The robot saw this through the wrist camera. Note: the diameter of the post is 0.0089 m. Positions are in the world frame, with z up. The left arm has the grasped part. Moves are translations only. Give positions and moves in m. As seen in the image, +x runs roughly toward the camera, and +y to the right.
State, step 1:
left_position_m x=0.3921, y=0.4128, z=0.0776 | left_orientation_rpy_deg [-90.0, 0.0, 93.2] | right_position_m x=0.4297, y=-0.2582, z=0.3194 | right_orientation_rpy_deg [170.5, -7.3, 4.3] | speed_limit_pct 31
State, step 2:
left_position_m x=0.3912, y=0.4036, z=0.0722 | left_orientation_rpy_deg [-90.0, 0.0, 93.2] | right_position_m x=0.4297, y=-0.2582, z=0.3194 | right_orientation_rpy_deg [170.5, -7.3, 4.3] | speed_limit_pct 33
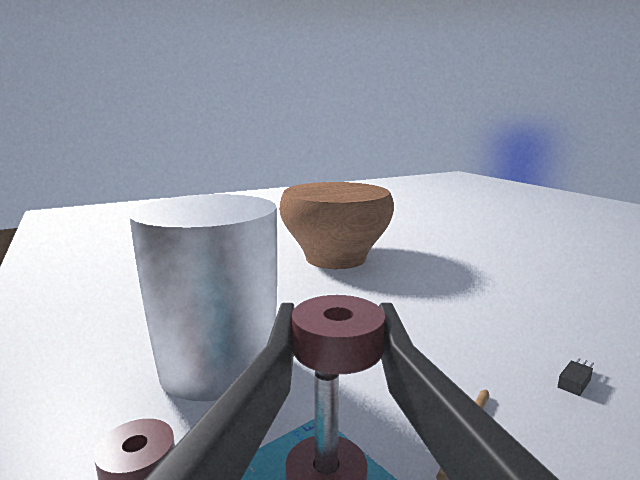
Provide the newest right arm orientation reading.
[170.5, -7.3, 4.3]

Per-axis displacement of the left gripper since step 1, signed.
x=-0.0009, y=-0.0092, z=-0.0054

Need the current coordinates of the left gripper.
x=0.3912, y=0.4036, z=0.0722
